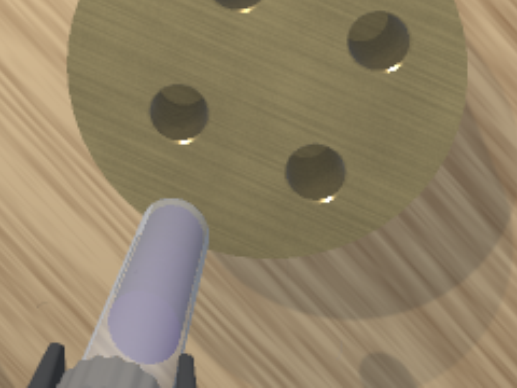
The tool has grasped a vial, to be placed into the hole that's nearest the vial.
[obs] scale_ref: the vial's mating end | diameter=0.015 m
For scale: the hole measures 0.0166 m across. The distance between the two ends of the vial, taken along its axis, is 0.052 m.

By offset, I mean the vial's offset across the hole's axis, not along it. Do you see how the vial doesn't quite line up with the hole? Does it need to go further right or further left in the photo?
It needs to go further left.

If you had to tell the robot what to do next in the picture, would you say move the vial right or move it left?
I'd say move it left.

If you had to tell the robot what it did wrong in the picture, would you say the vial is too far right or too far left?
I'd say it's too far right.

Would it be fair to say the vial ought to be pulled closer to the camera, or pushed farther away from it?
pulled

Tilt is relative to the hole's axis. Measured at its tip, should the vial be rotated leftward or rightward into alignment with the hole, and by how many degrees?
Leftward, 7.3°

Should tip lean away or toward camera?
toward

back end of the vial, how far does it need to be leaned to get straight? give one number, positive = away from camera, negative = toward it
+2.9°
